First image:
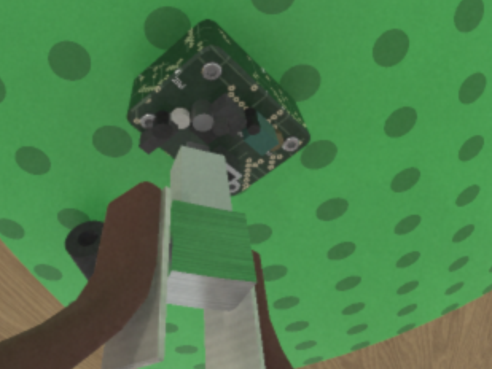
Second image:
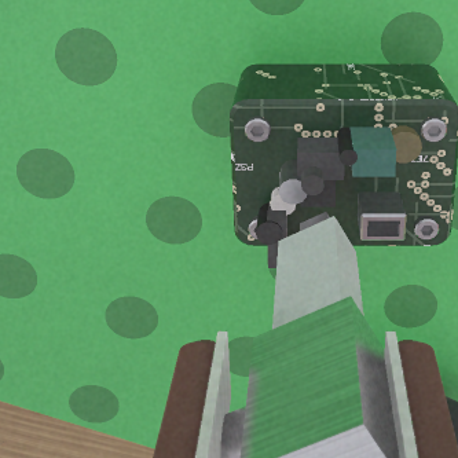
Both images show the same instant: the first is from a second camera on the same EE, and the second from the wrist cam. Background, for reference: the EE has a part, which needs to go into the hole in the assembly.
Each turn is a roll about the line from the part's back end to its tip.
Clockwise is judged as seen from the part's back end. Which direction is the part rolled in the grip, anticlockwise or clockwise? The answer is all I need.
anticlockwise
